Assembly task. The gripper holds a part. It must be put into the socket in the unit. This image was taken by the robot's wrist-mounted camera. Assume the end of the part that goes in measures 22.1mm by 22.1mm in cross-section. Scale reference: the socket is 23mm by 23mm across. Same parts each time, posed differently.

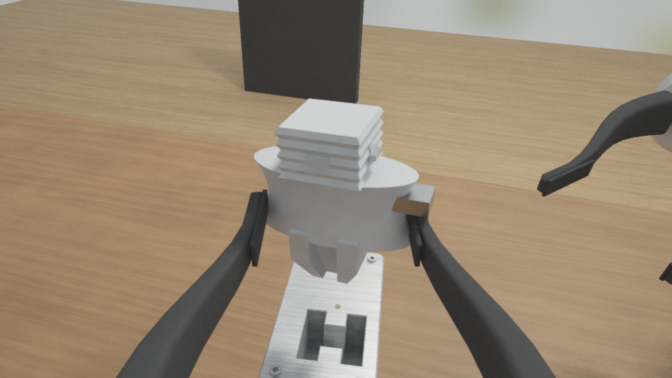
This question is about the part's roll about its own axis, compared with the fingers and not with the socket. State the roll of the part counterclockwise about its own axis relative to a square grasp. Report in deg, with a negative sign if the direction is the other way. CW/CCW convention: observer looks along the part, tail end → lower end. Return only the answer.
-20

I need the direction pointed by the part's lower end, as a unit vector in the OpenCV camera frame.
[0.03, 0.85, 0.53]

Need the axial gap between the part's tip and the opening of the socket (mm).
30

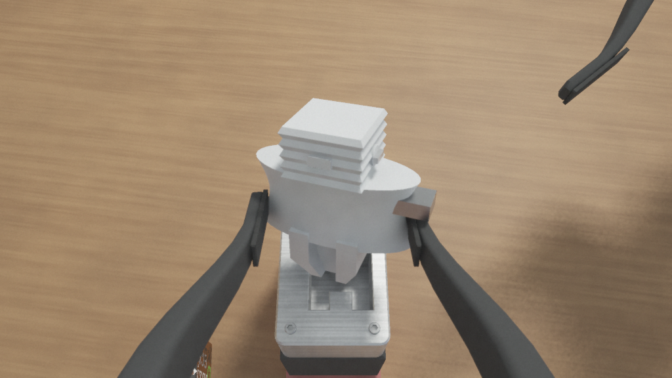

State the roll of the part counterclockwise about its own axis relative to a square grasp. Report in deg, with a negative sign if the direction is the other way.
-21

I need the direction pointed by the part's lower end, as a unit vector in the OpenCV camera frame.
[0.00, 0.84, 0.54]

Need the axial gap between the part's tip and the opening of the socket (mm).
12

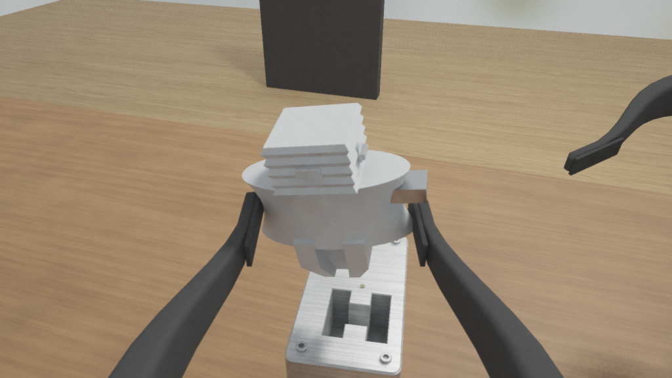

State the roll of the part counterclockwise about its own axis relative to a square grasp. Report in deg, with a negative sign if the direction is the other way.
-11

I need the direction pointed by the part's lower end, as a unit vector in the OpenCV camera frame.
[0.17, 0.78, 0.60]

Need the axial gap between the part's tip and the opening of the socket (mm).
24

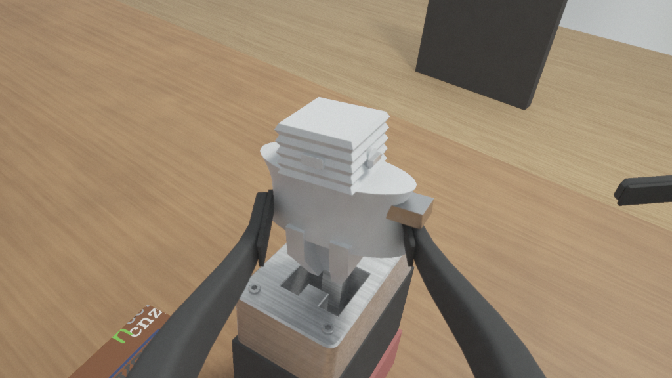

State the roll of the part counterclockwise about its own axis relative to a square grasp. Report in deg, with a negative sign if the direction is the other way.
-29

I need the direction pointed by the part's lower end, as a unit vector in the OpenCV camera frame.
[0.00, 0.84, 0.54]

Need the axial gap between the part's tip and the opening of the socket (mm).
7

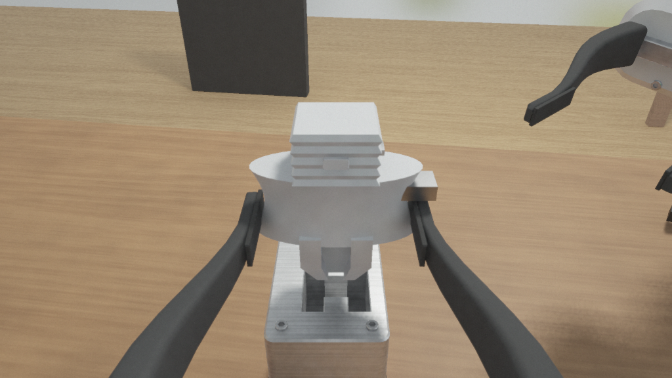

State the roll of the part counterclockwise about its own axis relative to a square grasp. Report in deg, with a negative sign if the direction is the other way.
0

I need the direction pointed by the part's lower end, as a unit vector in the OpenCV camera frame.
[0.00, 0.84, 0.54]

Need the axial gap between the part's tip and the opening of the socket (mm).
9

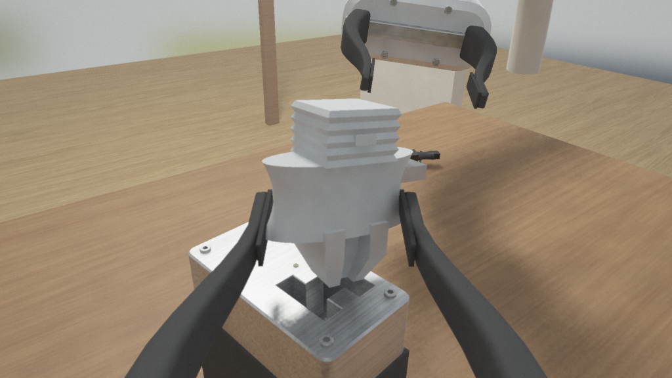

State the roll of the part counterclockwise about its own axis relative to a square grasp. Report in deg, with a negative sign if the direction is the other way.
30

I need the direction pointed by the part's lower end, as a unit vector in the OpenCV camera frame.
[-0.04, 0.95, 0.30]

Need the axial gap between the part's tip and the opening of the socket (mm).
4

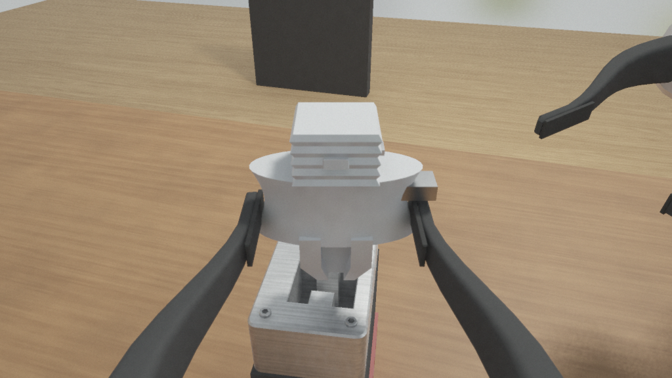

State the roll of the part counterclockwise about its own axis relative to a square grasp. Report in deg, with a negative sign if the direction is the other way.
0

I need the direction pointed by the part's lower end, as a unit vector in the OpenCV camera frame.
[0.00, 0.84, 0.54]

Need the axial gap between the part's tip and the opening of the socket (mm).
11

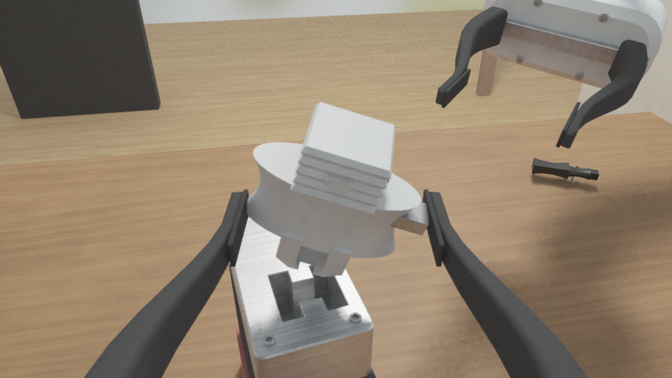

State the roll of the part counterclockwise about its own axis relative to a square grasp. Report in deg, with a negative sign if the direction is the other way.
-8

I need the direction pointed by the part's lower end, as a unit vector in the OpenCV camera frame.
[-0.25, 0.70, 0.67]

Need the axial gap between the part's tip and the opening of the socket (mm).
11
